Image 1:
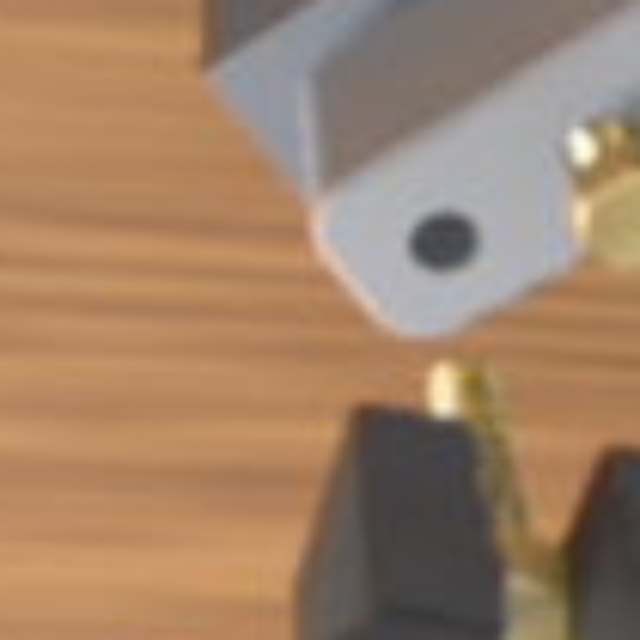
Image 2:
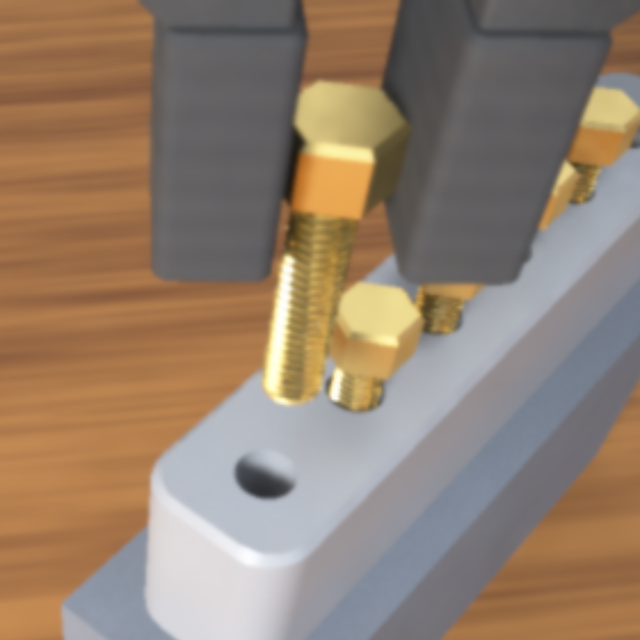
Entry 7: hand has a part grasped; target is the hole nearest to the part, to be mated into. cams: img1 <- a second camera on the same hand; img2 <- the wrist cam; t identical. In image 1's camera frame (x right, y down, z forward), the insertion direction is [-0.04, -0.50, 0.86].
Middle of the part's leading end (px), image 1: (460, 380)
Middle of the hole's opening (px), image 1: (444, 242)
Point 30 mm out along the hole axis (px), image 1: (487, 448)
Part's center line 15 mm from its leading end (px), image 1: (483, 496)
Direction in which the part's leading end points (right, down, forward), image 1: [-0.04, -0.50, 0.86]
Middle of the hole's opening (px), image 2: (265, 474)
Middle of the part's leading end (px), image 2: (290, 384)
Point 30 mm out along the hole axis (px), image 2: (305, 266)
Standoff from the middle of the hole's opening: 17.6 mm
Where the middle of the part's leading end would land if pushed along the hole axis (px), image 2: (269, 493)
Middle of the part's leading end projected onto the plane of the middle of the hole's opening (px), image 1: (438, 266)

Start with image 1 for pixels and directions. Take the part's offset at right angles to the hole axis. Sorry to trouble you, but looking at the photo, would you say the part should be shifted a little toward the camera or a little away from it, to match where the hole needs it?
toward

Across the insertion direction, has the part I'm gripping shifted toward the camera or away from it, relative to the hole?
It has shifted away from the camera.
